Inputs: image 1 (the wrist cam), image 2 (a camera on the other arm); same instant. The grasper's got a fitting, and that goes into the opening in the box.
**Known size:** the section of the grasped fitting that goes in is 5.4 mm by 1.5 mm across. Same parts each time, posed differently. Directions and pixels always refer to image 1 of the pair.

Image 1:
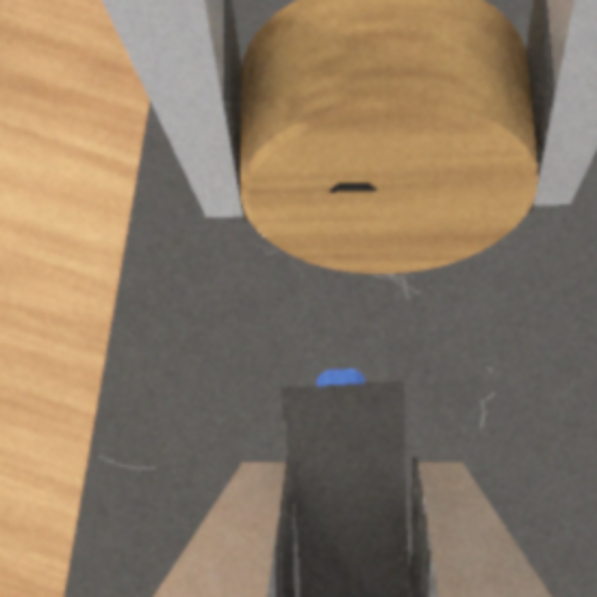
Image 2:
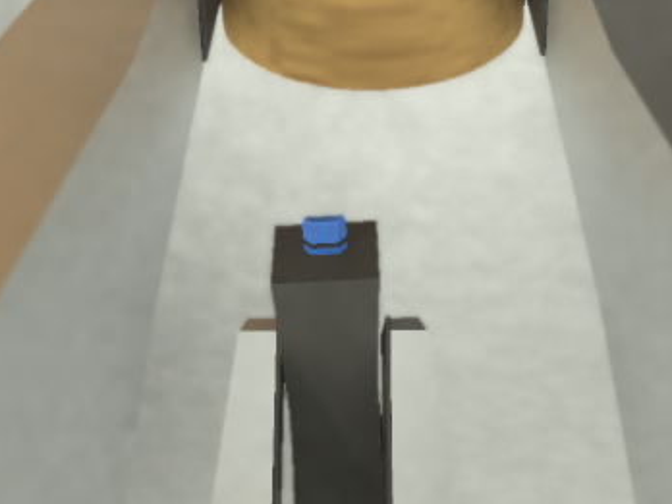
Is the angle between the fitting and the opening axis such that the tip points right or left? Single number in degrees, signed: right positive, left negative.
-2

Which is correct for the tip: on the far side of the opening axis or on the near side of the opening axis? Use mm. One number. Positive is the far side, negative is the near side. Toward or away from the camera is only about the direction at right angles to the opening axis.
-1.3

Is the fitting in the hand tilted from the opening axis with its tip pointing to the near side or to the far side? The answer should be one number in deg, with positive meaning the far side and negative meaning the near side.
1
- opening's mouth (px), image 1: (353, 187)
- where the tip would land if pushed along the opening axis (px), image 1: (334, 181)

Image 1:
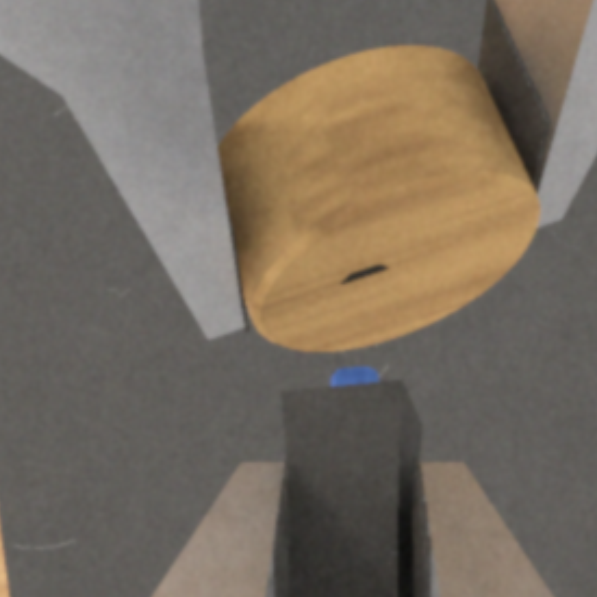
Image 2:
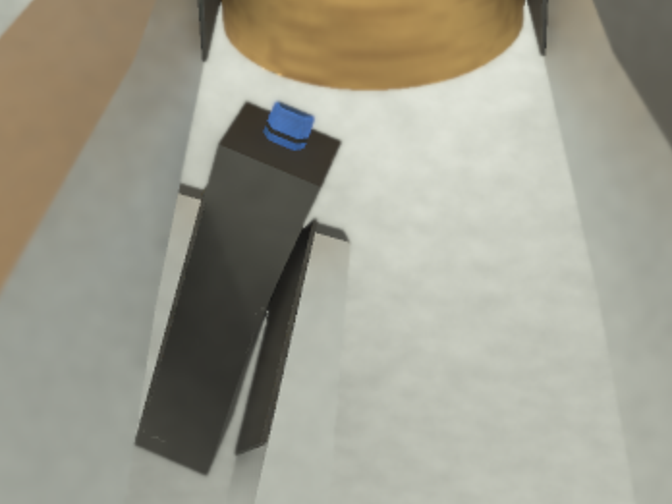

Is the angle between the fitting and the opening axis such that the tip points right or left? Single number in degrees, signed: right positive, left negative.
20

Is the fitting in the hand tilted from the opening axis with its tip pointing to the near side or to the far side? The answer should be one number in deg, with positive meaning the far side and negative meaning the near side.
5
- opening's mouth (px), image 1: (364, 273)
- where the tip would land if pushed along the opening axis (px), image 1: (320, 289)
